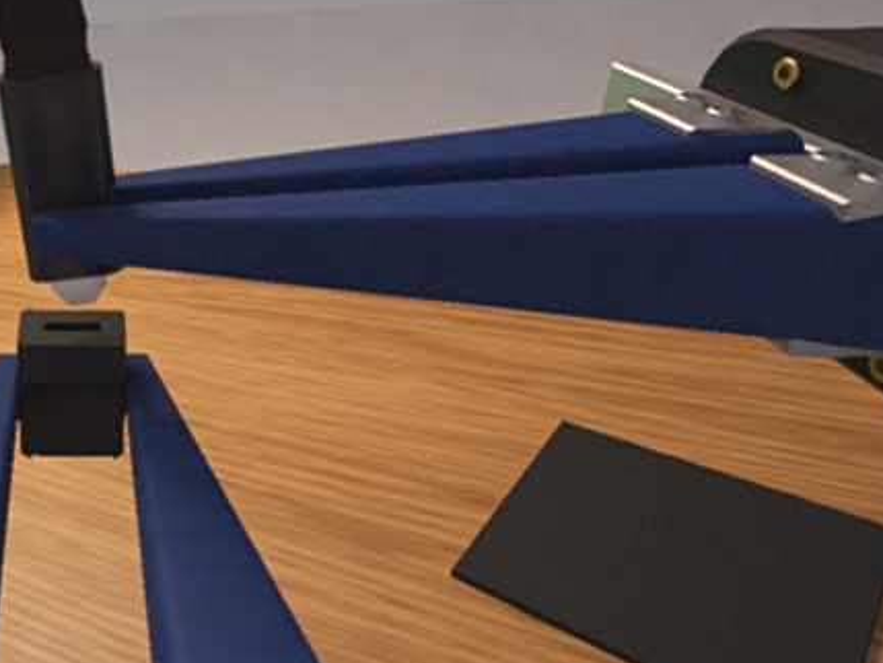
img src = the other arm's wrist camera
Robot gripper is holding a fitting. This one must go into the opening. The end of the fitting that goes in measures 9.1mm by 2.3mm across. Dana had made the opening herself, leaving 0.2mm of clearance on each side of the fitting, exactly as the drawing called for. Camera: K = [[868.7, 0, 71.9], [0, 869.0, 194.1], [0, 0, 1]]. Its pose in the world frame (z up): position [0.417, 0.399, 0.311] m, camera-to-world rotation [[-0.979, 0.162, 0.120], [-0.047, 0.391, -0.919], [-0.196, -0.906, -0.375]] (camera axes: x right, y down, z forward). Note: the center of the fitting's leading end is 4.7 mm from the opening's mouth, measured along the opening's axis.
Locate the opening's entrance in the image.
(72, 326)

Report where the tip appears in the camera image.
(82, 302)

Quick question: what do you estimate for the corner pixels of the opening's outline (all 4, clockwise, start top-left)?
(44, 322), (100, 322), (100, 331), (43, 330)

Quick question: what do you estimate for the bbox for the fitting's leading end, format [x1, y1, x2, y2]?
[68, 299, 95, 306]

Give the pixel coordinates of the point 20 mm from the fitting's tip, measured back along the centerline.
(66, 191)

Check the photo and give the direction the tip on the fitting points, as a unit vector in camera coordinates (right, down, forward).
[0.13, 0.91, 0.39]

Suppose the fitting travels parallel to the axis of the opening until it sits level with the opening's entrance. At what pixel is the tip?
(82, 327)

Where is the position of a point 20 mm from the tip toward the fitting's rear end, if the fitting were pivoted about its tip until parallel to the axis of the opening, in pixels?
(82, 190)

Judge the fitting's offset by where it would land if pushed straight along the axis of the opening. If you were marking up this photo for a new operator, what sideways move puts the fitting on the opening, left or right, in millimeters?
Left, 2 mm

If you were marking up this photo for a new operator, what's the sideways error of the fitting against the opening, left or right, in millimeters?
Right, 2 mm

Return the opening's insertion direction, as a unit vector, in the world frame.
[0.19, 0.00, -0.98]

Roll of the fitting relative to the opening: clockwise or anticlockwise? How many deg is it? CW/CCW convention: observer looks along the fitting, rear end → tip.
2° anticlockwise

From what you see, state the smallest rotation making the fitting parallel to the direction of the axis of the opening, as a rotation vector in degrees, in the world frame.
[0, -7, 0]

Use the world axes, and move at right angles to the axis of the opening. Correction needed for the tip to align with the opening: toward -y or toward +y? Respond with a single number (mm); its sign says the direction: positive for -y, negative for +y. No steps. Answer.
0

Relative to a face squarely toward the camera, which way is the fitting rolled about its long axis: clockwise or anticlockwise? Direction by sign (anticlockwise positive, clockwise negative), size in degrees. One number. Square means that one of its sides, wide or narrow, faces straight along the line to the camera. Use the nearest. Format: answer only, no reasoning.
-2

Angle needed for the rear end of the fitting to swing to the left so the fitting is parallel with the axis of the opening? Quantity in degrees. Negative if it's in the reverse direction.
-7
